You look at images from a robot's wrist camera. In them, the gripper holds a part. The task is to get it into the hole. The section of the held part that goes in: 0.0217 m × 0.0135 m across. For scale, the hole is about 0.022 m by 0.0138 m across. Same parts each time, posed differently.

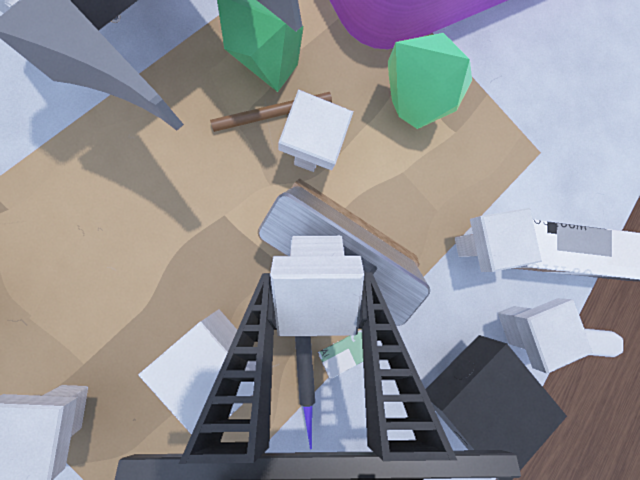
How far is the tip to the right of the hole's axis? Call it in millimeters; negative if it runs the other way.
-16.9

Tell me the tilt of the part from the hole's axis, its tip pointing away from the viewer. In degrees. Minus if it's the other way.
-19

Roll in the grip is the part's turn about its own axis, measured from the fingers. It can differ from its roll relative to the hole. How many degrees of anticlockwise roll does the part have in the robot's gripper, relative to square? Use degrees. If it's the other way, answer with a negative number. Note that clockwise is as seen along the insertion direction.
0

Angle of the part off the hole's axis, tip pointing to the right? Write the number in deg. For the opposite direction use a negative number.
-8

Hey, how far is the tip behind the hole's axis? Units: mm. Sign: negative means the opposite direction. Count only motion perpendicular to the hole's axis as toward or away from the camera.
-10.3
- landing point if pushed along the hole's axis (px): (319, 241)

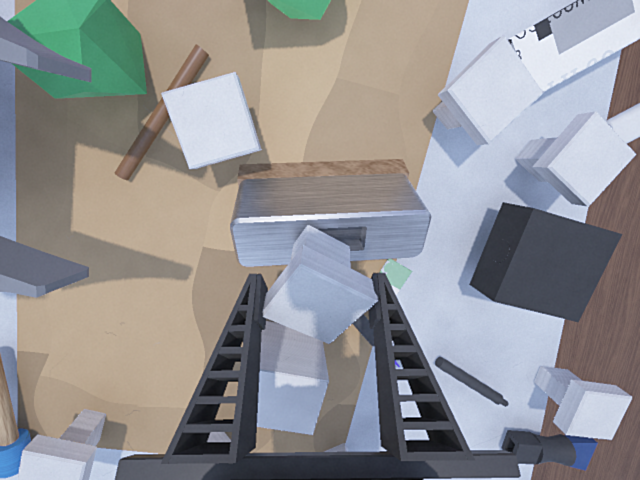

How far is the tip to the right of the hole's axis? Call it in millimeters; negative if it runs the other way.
-9.2

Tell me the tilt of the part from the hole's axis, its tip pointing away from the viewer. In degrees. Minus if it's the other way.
2

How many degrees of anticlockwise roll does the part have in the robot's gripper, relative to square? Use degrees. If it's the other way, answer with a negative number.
-32

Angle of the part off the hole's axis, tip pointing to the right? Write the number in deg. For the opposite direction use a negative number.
8
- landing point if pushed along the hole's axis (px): (321, 242)

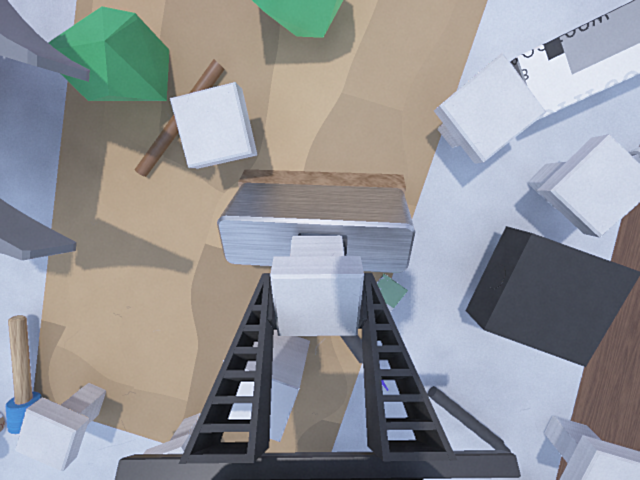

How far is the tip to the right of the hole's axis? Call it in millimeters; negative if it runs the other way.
-2.4

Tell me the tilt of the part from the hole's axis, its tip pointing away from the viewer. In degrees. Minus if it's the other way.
1

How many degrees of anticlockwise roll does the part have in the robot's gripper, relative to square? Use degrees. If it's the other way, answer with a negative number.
0

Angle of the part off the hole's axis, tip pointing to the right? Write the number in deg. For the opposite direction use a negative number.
-5

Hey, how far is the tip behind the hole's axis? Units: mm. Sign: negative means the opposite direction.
-0.7
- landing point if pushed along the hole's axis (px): (317, 244)
